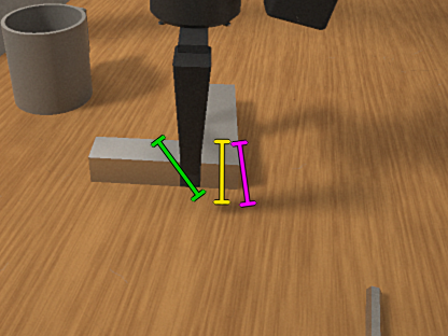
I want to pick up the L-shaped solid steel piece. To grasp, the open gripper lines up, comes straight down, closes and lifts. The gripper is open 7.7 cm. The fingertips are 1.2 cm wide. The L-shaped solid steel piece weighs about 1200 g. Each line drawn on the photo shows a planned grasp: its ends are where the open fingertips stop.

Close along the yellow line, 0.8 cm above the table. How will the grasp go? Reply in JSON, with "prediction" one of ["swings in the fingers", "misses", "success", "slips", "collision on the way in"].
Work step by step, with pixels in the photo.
Open fingertips: [221, 202] and [222, 141]
Way in: a finger hits the L-shaped solid steel piece at [216, 126].
Answer: {"prediction": "collision on the way in"}
